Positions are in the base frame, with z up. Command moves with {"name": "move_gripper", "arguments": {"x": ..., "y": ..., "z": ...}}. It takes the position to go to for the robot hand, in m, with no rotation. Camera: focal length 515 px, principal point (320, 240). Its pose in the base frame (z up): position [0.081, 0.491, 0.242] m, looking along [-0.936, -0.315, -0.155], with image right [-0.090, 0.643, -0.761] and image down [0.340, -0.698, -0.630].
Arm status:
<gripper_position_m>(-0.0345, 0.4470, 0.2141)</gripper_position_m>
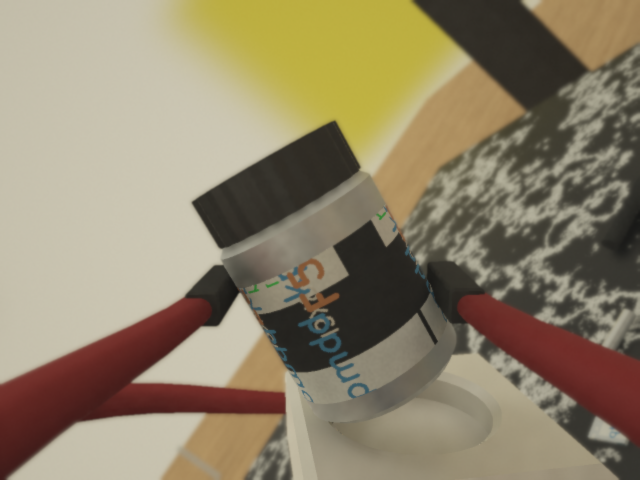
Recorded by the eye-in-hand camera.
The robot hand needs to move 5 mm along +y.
{"name": "move_gripper", "arguments": {"x": -0.0345, "y": 0.4520, "z": 0.2141}}
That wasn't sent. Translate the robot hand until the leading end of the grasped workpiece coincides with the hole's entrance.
{"name": "move_gripper", "arguments": {"x": -0.0379, "y": 0.4429, "z": 0.2021}}
